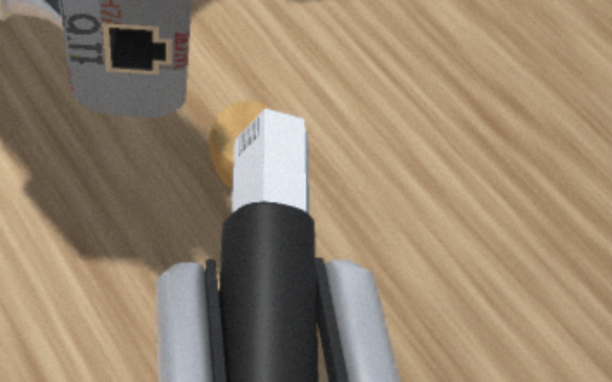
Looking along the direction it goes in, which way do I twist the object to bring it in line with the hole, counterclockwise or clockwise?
Twist it 19° counterclockwise.
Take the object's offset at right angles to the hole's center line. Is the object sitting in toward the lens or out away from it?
out
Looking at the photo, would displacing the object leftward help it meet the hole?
Yes
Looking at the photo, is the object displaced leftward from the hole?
No
